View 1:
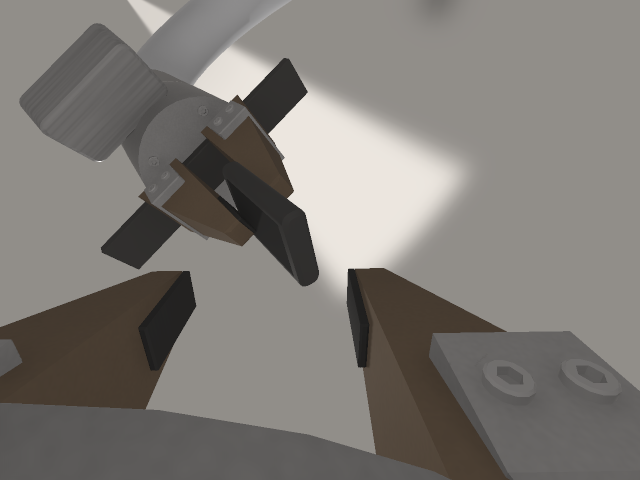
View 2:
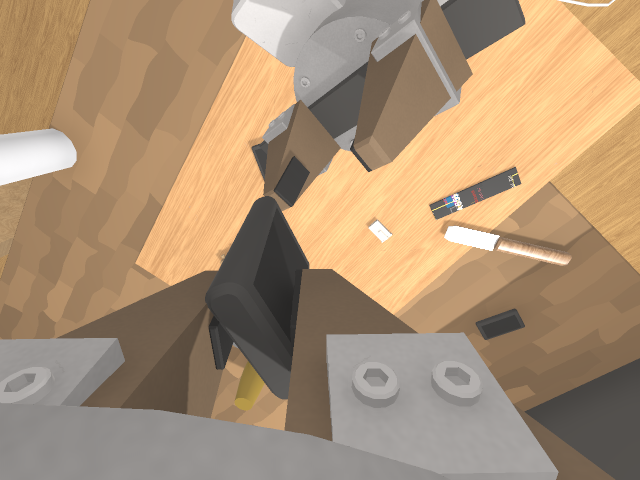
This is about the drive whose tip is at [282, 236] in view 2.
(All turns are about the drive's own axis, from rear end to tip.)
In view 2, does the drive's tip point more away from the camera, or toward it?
Away
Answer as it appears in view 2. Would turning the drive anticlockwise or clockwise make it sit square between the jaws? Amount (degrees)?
24 deg clockwise
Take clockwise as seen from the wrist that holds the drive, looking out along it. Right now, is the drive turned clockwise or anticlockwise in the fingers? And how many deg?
24 deg anticlockwise
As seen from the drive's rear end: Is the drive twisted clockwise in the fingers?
No
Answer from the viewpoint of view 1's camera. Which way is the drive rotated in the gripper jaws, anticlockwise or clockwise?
Clockwise
